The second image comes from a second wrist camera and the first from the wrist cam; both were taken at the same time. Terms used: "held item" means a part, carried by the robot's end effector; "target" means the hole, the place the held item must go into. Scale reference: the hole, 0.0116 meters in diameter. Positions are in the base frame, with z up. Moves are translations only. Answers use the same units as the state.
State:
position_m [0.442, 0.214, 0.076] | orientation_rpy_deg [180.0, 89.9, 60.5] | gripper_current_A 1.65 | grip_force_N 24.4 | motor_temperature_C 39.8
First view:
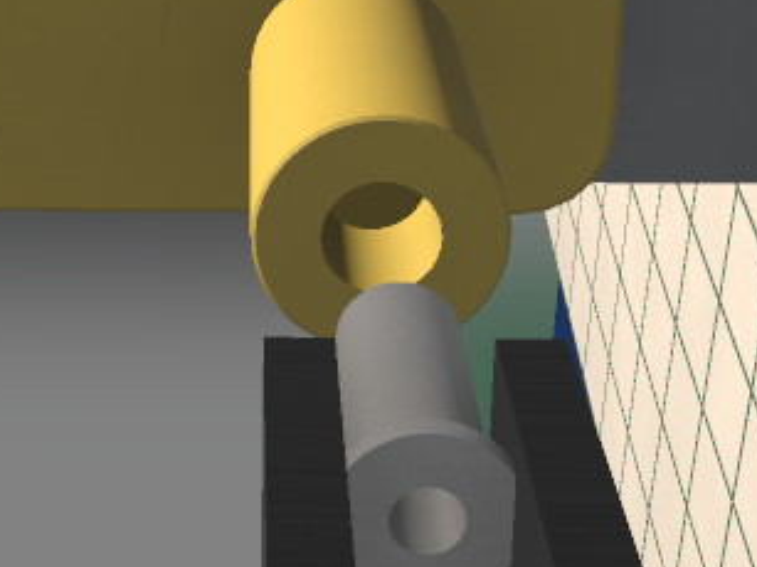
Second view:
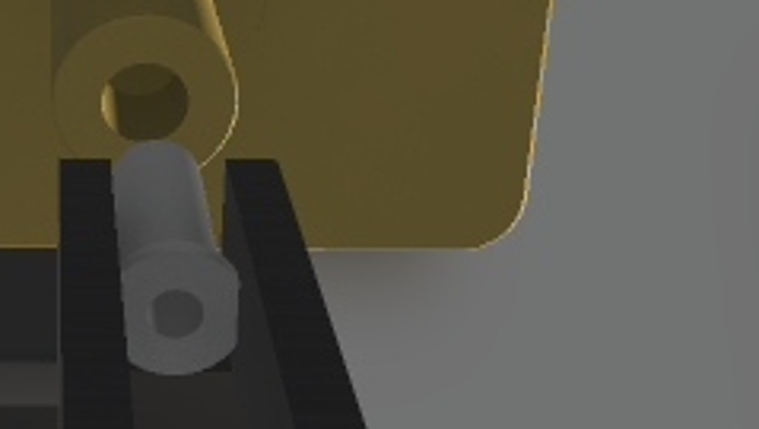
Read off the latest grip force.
24.4 N
